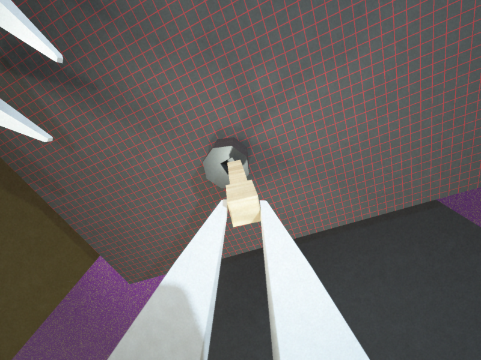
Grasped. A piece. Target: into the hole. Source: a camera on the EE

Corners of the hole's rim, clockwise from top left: (220, 163), (232, 157), (239, 168), (227, 174)
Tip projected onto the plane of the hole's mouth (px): (235, 163)
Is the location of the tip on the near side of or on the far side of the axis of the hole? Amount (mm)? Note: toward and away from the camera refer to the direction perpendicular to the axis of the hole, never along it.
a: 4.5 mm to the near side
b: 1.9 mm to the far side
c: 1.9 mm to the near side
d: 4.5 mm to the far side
a
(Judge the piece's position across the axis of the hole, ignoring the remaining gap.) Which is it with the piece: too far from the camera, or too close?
Too close to the camera, 4.5 mm.
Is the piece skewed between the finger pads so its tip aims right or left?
Left
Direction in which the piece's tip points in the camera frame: [-0.10, -0.39, 0.92]
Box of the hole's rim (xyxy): [220, 157, 239, 174]
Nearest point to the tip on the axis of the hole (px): (229, 170)
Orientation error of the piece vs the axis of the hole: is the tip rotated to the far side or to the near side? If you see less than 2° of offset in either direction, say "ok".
Far side
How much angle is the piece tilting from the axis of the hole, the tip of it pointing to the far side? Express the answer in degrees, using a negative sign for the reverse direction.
5.2
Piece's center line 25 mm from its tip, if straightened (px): (233, 177)
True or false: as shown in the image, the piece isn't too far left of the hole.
True
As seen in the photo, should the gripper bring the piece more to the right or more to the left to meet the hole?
It should bring it more to the left.
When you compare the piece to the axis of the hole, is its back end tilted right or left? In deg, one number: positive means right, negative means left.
6.6
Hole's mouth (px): (229, 166)
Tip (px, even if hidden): (235, 167)
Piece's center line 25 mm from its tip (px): (237, 175)
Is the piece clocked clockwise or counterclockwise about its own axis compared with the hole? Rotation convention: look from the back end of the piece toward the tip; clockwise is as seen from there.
Clockwise
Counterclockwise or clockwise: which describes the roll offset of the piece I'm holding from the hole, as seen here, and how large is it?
Clockwise, 20.0°.
